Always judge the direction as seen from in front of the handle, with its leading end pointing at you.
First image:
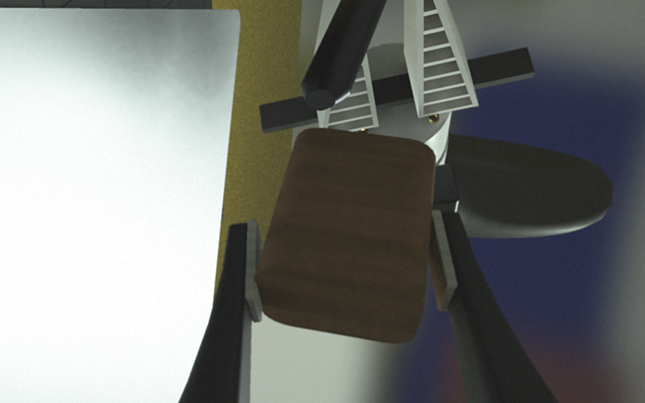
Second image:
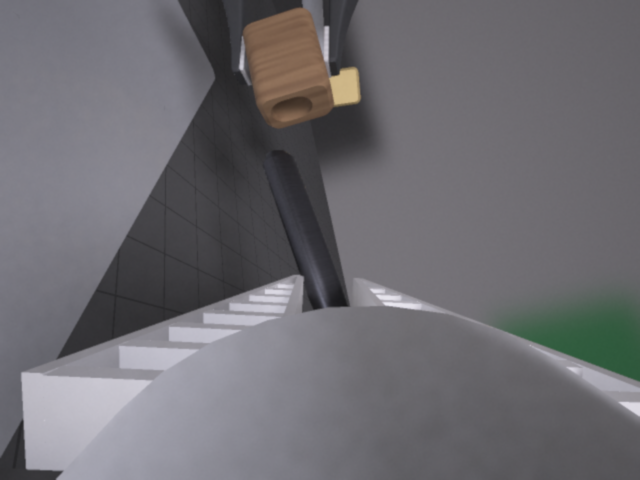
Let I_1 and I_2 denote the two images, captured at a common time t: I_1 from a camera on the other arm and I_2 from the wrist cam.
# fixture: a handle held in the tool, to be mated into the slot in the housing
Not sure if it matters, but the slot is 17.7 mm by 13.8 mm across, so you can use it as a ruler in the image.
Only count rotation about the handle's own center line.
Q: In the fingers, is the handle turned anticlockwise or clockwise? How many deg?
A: anticlockwise, 29.2°
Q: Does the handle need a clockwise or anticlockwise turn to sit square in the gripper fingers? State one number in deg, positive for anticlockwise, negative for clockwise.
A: -29.2
